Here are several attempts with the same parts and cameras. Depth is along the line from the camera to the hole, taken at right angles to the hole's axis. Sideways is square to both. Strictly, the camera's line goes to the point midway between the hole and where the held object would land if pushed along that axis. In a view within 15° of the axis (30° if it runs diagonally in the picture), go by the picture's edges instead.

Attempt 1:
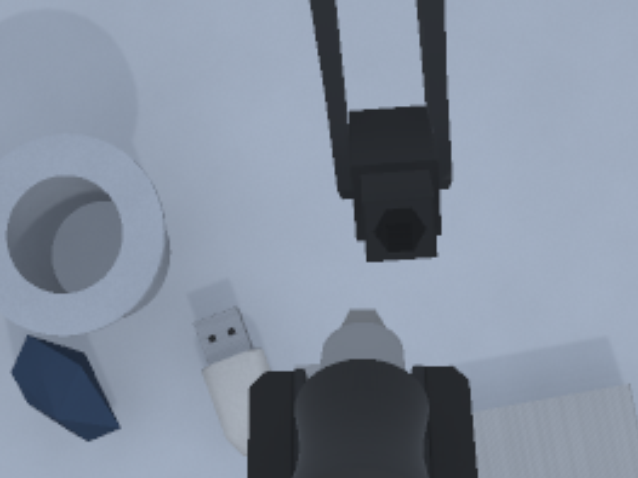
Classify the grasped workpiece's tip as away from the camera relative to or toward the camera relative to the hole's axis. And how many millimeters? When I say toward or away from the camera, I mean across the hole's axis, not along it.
away, 5 mm
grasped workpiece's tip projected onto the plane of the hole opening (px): (361, 268)

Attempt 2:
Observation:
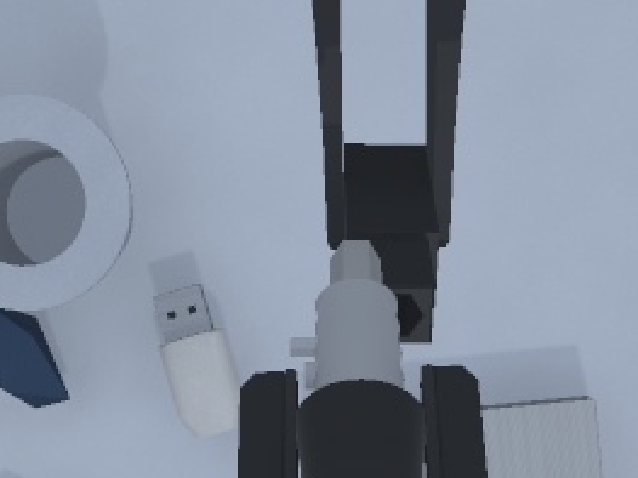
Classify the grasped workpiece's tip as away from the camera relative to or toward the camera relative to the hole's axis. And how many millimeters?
toward, 12 mm
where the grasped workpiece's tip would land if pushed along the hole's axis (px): (354, 241)

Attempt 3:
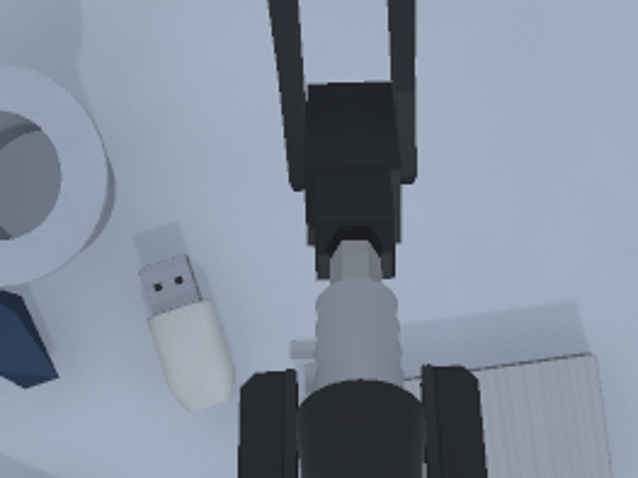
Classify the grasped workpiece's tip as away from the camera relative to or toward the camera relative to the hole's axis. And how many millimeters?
0 mm
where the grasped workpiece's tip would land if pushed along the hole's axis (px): (354, 249)

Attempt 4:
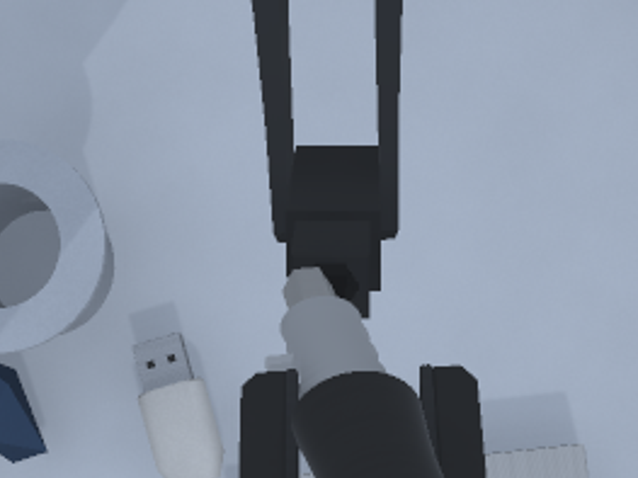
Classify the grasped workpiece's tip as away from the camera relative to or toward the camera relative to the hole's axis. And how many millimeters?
toward, 1 mm
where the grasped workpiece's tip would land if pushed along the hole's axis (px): (307, 278)

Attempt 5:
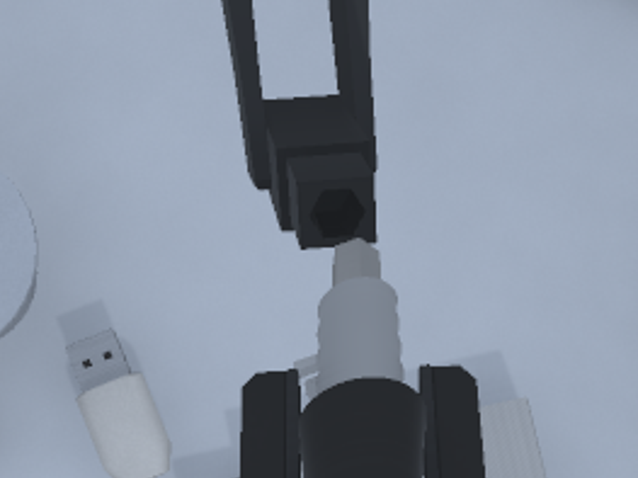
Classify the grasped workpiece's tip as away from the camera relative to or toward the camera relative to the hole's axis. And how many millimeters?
away, 4 mm
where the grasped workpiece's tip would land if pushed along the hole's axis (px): (346, 237)

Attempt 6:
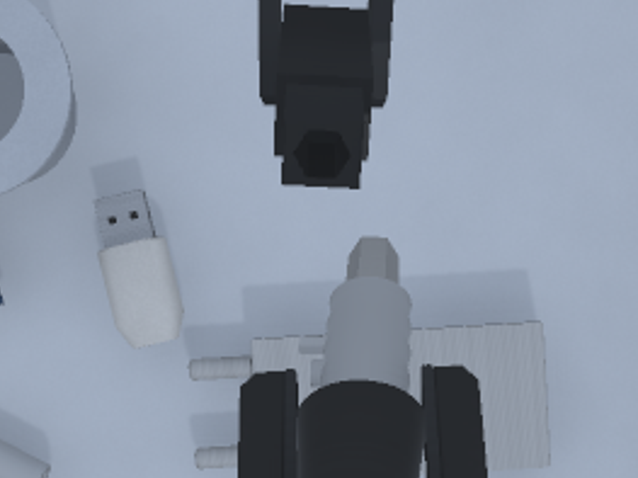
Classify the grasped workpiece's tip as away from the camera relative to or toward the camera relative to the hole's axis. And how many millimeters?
away, 10 mm
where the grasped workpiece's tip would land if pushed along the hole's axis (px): (371, 221)

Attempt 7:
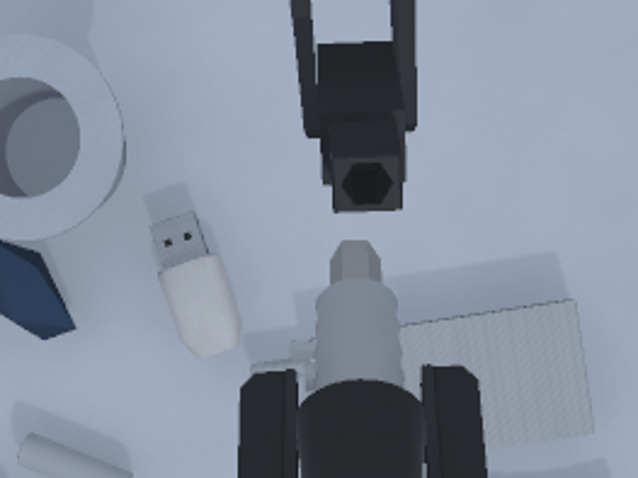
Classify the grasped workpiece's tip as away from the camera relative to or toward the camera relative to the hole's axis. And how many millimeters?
toward, 3 mm
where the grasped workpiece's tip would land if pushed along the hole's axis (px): (347, 168)

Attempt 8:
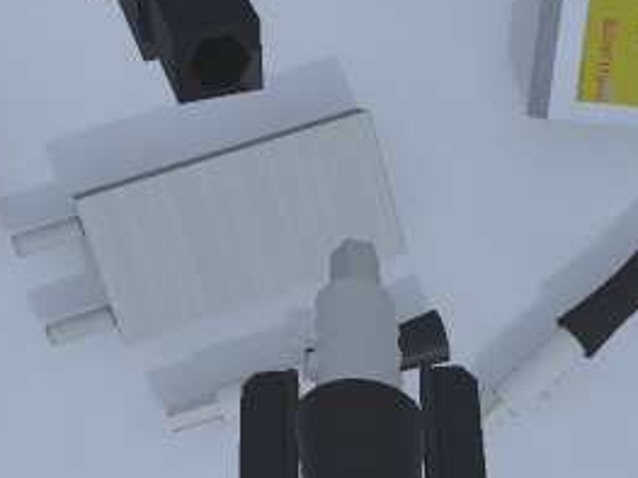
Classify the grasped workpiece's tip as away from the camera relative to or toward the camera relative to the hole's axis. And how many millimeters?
away, 28 mm
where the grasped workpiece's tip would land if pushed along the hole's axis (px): (329, 211)
